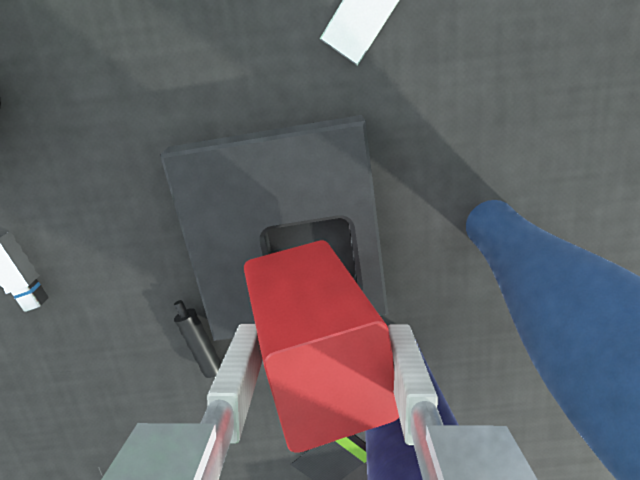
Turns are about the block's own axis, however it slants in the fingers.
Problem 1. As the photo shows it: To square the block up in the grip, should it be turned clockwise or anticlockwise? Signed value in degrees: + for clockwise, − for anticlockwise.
11.0

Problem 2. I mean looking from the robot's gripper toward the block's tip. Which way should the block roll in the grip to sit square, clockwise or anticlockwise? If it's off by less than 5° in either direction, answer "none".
Clockwise

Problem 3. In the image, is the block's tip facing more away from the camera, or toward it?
Away
